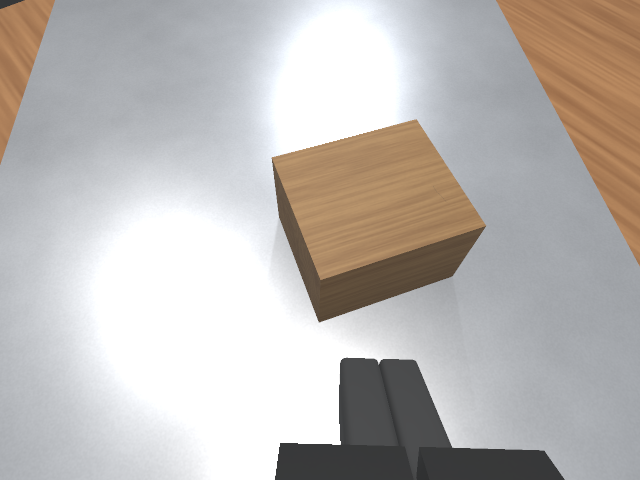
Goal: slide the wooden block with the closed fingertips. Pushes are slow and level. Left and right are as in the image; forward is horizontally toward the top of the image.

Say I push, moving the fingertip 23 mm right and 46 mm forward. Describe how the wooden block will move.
It slides, and turns counterclockwise by about 25° (seen from above).

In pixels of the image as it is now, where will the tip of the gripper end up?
(445, 226)

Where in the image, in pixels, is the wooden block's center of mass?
(367, 220)

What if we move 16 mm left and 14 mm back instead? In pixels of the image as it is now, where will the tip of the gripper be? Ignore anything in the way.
(312, 447)

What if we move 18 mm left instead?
(304, 384)
